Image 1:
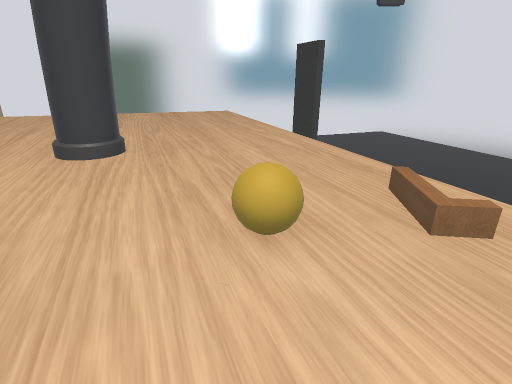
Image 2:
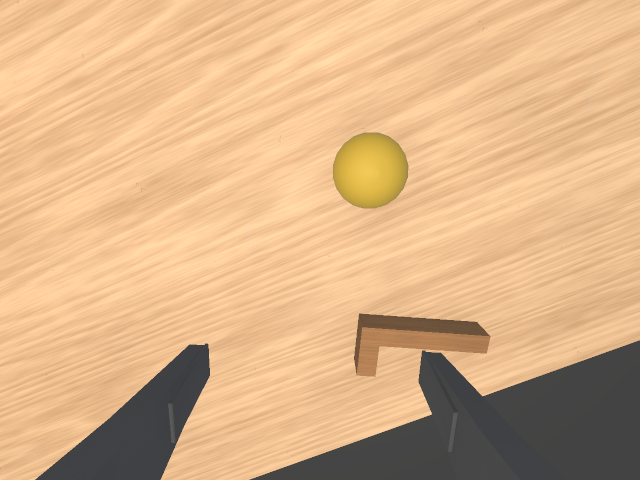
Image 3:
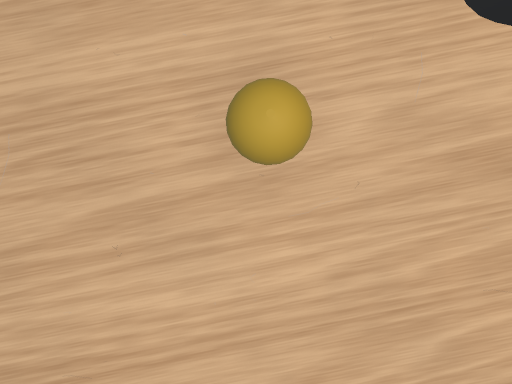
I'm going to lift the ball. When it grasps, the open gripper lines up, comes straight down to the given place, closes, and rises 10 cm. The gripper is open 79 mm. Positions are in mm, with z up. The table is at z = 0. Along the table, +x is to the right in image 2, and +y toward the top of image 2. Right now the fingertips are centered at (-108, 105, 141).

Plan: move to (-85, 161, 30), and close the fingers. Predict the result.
It's held firmly, and lifts cleanly.
